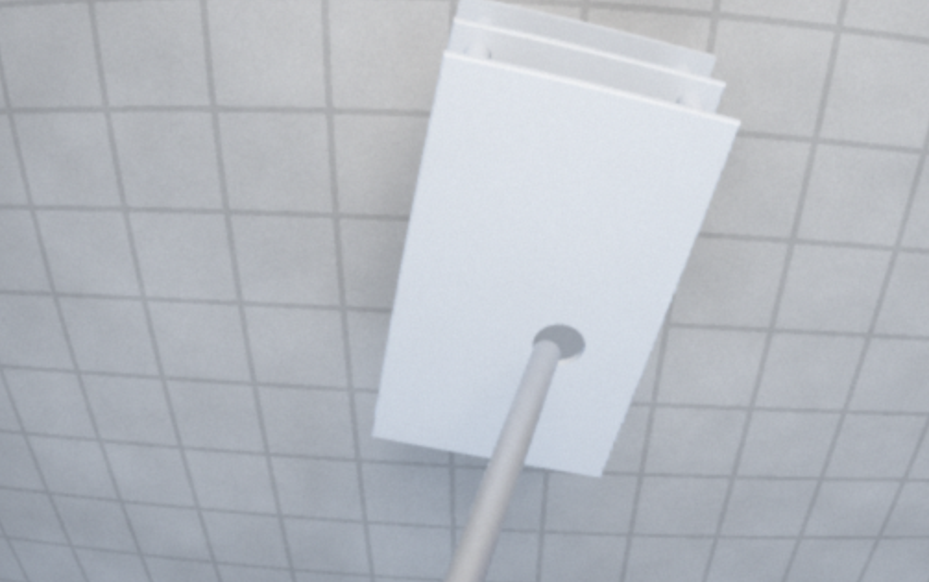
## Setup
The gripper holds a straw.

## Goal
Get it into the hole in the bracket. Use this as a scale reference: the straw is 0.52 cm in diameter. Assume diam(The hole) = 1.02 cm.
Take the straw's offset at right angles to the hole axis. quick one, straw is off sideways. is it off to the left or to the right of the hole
to the left

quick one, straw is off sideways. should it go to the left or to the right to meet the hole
to the right

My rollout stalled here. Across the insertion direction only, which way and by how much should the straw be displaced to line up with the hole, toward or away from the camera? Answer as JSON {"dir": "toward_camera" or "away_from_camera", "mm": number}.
{"dir": "away_from_camera", "mm": 6.4}

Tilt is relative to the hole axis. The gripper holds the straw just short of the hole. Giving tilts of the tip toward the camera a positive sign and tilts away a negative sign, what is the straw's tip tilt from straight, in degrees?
-9°

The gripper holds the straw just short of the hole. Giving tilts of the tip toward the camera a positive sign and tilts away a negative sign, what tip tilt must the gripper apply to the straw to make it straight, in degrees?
+9°

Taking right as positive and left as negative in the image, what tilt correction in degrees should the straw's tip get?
-10°
